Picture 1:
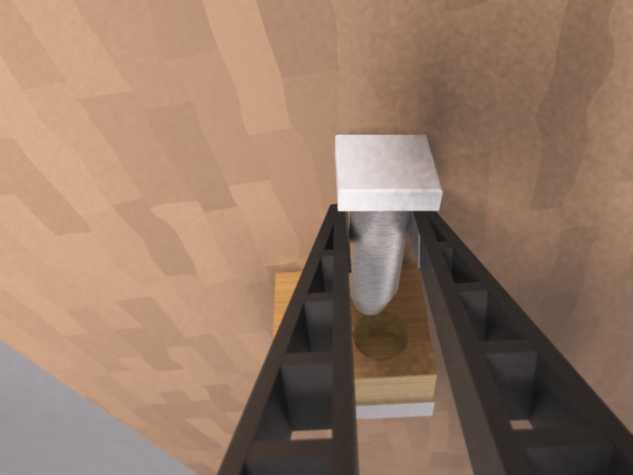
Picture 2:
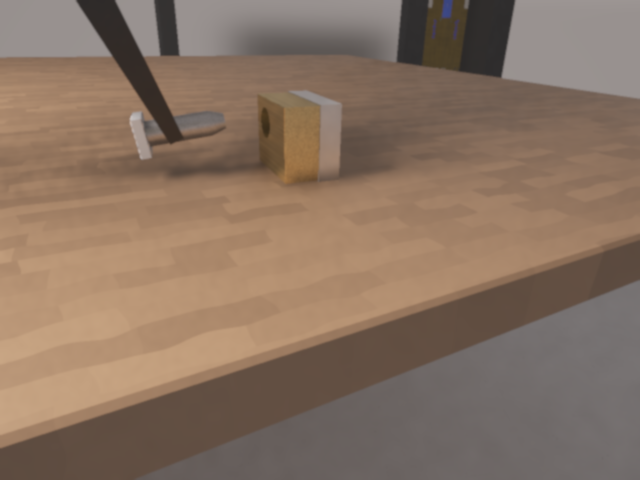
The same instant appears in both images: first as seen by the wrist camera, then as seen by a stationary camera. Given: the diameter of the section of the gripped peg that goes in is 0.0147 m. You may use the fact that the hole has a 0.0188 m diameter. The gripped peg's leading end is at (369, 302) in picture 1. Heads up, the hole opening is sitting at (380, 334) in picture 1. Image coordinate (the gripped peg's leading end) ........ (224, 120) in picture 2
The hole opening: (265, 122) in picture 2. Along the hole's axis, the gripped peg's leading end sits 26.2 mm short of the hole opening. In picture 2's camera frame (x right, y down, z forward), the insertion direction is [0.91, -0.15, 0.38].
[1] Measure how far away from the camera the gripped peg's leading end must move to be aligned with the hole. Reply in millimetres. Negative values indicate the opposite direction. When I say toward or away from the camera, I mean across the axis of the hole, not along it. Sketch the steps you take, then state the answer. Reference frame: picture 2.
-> Picture 2: tip at (224, 120), hole at (265, 122)
Picture 1: tip at (369, 302), hole at (380, 334)
Let g be the gap along the axis, d the offset away from picture 2's camera, and s the offset downward in picture 2
s ≈ -2.4 mm
In picture 2 it looks 24.1 mm out along the axis: 0.96 g + 0.28 d = 24.1
In picture 1 it looks -3.0 mm across the axis (right is positive): 0.96 d - 0.27 s = -3.0
Solving: g = 26.2 mm, d = -3.8 mm
So: +3.8

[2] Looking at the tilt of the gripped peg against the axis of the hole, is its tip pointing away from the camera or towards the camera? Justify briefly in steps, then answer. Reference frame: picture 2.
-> If it were straight, the gripped peg would be seen about 78° from end-on
It's seen about 86° from end-on
Its back end leans 86 - 78 = 8° away from the camera, so its tip points towards the camera
So: towards

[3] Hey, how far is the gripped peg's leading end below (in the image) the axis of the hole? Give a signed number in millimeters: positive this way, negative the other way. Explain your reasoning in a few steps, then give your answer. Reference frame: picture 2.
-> Tip at (224, 120), hole at (265, 122)
Gap along the axis ≈ 26.2 mm
Pushed straight in, it lands at (266, 118)
Its miss has a component of 4.0 px up in the image
Scale that way ≈ 1.66 px/mm
Offset = 4.0 / 1.66 = 2.4 mm
So: -2.4

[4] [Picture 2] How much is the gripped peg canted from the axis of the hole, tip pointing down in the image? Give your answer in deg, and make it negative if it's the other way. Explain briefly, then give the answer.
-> Tip at (224, 120)
50 mm back along its center line: (137, 135)
If it were straight, that would be at (134, 125)
The difference has a component of 10.6 px down in the image
At about 1.84 px/mm, that's 10.6 / 1.84 = 5.8 mm
Its back end leans asin(5.8 / 50) = 7° that way, so its tip points up in the image
So: -7
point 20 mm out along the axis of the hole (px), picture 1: (380, 303)
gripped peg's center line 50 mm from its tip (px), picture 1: (385, 162)
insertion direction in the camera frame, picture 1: [0.10, 0.62, 0.78]
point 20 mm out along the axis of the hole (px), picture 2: (233, 124)
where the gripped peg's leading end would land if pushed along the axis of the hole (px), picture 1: (371, 343)

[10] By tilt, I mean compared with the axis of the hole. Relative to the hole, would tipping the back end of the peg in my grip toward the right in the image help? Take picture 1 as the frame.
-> No

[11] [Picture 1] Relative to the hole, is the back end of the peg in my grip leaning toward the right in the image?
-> Yes
